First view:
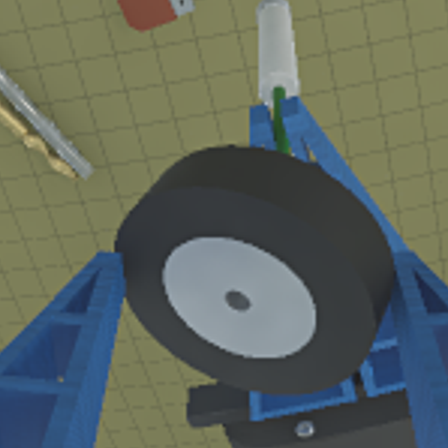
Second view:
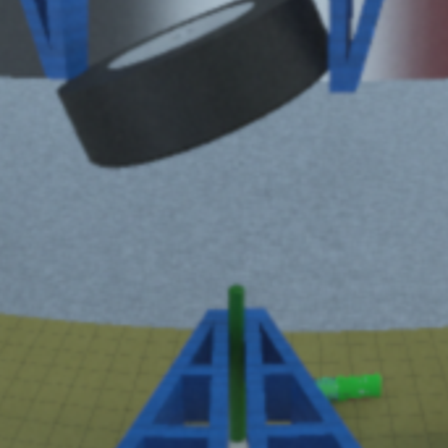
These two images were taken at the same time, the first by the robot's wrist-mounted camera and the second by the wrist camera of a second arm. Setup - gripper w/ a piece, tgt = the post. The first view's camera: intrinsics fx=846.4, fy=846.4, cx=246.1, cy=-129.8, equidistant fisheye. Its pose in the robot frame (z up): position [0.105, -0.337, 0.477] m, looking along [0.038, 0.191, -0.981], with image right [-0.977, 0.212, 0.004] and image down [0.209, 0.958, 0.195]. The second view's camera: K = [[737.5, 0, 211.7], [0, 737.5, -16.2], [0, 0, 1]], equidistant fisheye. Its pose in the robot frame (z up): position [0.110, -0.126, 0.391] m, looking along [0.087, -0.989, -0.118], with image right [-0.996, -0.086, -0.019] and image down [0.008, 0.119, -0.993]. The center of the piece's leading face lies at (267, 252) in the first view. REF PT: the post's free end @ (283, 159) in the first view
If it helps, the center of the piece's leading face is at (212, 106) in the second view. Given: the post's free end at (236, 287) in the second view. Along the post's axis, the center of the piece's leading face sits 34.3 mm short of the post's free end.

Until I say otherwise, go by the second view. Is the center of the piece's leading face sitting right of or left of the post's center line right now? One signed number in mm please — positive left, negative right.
3.6
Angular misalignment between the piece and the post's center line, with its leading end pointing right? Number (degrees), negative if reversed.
22
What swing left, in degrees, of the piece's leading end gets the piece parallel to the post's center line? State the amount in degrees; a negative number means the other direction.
22
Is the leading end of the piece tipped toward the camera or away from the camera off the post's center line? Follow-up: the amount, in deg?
0 degrees
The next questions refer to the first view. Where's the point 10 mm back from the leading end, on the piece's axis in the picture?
(245, 287)
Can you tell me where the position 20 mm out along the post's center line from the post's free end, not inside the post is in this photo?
(286, 209)
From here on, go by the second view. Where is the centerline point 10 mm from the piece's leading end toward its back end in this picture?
(189, 53)
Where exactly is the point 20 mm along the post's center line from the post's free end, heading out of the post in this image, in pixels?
(235, 186)
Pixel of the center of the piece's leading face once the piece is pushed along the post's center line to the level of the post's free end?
(216, 286)
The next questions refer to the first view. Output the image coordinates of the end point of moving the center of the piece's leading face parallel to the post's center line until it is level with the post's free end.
(265, 160)
